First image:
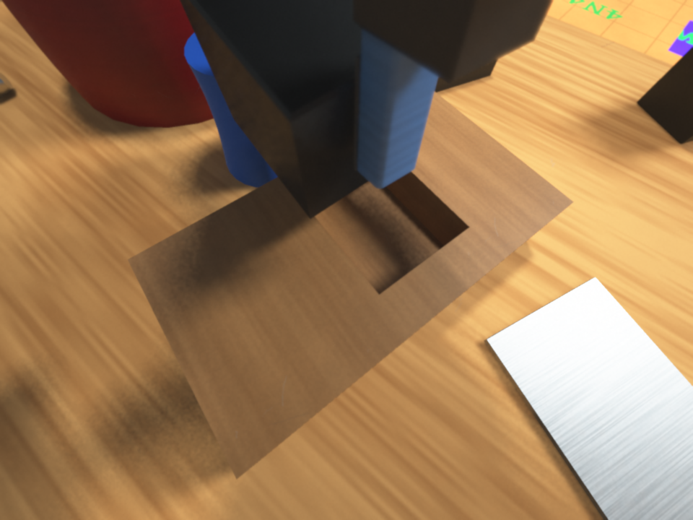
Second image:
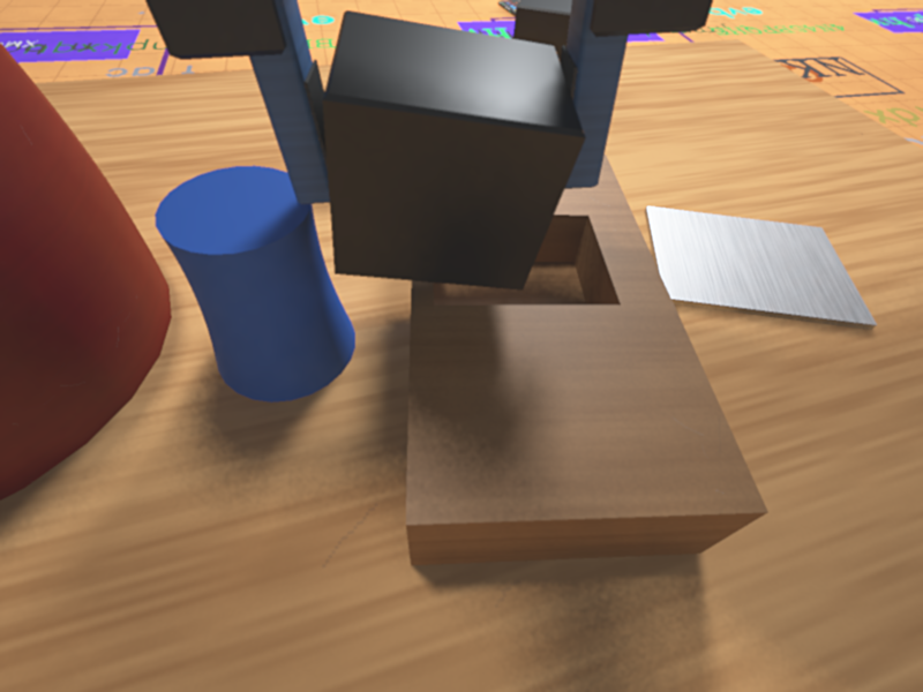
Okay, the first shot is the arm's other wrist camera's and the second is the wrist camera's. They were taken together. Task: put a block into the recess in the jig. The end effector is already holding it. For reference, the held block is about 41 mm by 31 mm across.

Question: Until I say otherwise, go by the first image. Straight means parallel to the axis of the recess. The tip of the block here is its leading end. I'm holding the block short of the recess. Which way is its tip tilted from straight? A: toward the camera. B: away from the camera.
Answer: B
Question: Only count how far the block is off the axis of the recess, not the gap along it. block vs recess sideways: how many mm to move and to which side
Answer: 19.9 mm, right
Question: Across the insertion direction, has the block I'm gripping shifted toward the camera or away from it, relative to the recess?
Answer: It has shifted away from the camera.
